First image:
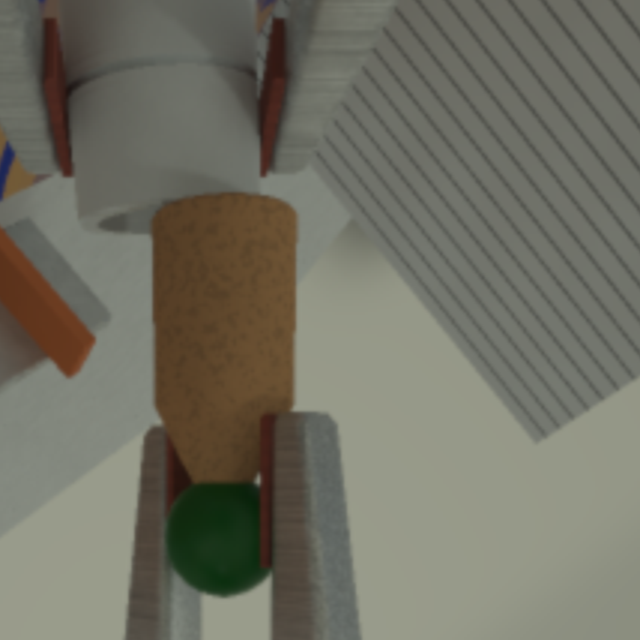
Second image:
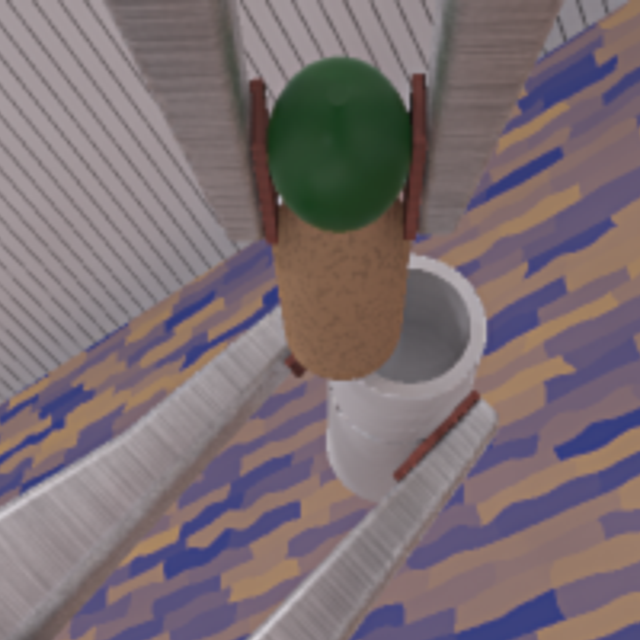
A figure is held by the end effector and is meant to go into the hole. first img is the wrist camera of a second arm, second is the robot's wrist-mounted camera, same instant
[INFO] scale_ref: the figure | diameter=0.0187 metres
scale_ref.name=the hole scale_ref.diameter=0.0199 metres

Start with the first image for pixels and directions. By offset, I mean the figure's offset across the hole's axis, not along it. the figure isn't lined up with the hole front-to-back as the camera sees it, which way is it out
forward, toward the camera

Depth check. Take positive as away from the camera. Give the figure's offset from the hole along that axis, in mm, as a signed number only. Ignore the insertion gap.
-7.8

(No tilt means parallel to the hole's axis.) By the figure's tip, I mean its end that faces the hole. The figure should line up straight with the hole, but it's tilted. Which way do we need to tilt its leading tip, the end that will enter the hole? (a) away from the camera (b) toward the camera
b

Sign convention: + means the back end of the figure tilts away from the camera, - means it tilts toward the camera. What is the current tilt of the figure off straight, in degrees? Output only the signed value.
-6

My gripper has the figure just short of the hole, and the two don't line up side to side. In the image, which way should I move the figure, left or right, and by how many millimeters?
Left, 7.2 mm

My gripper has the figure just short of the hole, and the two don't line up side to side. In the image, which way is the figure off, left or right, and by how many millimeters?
Right, 7.2 mm

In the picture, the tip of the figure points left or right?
right
